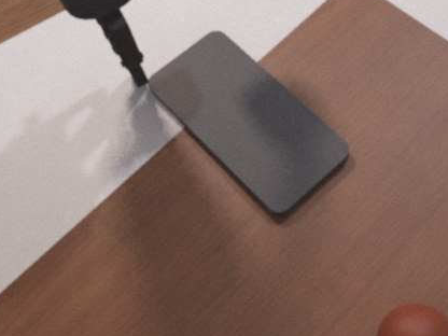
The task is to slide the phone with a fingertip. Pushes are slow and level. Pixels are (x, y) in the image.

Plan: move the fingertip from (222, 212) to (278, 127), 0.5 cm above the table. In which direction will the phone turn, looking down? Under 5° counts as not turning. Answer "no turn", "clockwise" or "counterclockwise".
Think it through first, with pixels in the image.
In the image, it goes mostly up.
The center of mass is at (246, 117).
The push's line passes right of the center of mass.
Pushing up, right of the center of mass, turns it counterclockwise.
Answer: counterclockwise
